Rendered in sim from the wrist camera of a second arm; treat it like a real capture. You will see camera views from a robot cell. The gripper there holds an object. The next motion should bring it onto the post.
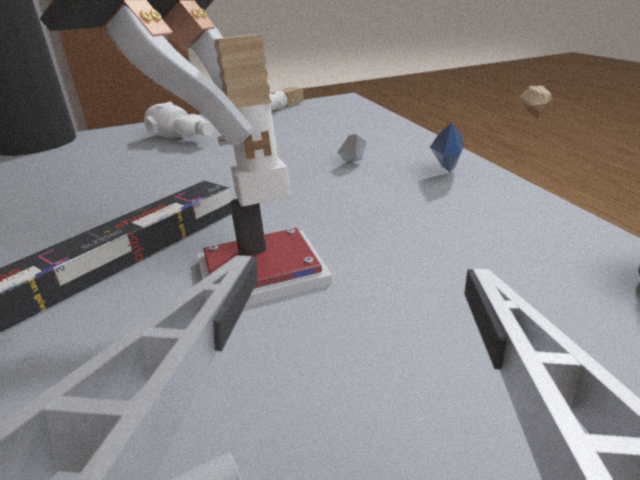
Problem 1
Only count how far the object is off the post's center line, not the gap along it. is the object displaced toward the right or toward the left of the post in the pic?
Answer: toward the right
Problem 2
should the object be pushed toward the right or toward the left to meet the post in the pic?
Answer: toward the left
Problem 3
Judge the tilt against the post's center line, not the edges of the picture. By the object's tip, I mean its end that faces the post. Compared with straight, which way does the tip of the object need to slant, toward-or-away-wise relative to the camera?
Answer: Away from the camera
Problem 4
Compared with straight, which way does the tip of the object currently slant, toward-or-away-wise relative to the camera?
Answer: Toward the camera
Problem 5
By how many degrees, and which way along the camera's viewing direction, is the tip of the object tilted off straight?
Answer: 4° toward the camera
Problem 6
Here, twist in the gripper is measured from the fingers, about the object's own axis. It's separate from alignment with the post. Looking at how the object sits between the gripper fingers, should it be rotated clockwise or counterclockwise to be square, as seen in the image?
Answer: Clockwise
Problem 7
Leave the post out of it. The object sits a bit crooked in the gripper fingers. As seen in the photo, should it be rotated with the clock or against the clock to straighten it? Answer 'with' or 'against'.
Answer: with
